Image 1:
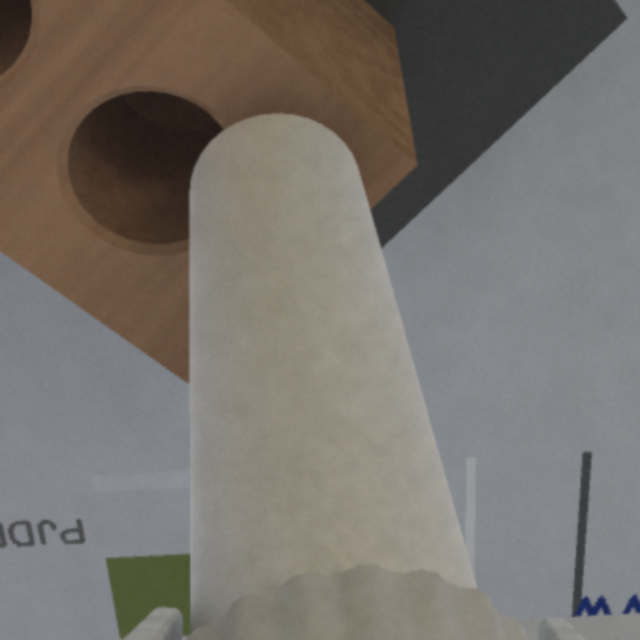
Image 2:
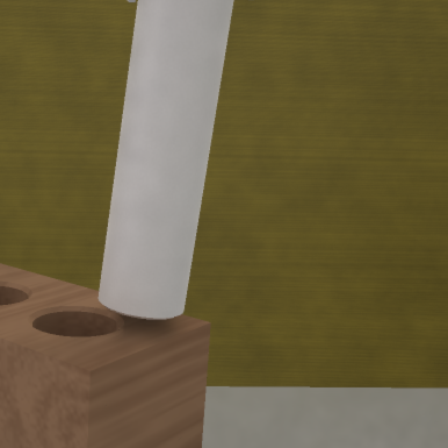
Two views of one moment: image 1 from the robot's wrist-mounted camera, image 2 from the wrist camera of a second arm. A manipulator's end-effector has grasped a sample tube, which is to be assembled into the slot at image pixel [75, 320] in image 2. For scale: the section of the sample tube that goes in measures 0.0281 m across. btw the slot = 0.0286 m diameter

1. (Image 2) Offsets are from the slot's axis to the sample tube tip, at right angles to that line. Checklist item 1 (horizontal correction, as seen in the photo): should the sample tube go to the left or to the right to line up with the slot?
Left
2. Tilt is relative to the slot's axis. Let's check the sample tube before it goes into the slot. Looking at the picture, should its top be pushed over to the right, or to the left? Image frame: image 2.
Left
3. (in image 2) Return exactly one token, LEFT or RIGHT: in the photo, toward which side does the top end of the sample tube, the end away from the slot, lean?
RIGHT
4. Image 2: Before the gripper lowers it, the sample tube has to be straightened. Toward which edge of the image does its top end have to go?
Left
